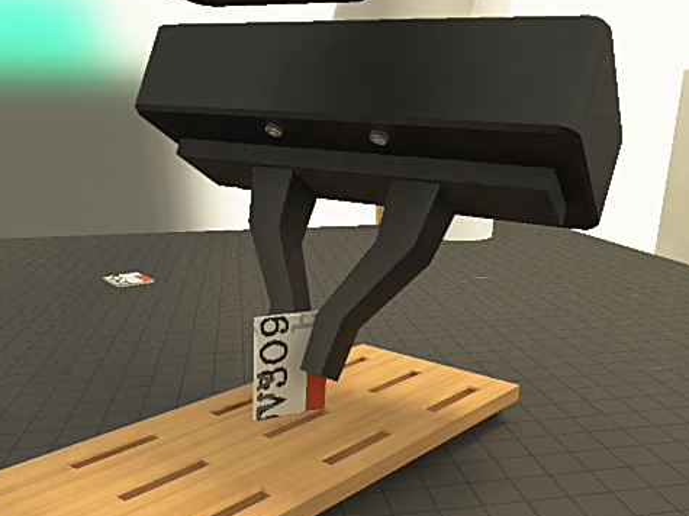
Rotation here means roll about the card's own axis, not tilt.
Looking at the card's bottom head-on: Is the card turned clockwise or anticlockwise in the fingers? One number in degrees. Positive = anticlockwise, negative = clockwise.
+26
